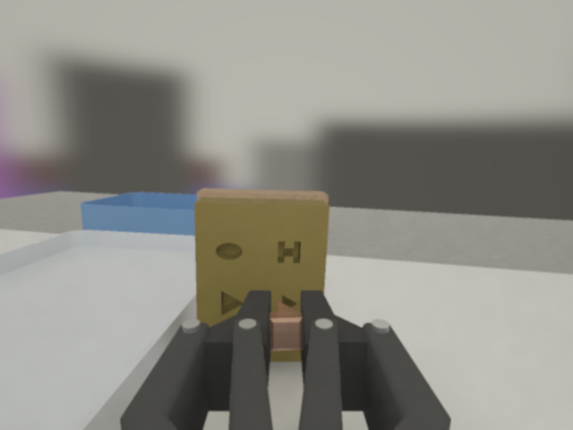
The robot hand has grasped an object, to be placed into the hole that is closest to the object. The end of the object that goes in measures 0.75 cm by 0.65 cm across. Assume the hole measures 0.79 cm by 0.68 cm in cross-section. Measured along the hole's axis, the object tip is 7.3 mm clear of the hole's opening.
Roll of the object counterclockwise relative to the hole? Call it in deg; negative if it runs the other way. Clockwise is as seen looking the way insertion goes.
2

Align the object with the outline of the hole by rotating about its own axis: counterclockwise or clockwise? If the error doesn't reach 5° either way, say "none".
none

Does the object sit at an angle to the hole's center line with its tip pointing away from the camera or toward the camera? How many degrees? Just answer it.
Away, 12°

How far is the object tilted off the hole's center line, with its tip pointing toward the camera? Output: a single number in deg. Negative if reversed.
-12

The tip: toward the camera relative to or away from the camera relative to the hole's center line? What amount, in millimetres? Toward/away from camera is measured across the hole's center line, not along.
Toward, 1 mm
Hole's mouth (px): (287, 303)
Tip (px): (283, 309)
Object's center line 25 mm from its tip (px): (286, 332)
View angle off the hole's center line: 27°
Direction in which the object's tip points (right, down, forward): [-0.05, 0.01, 1.00]
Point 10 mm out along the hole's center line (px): (288, 315)
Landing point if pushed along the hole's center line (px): (282, 301)
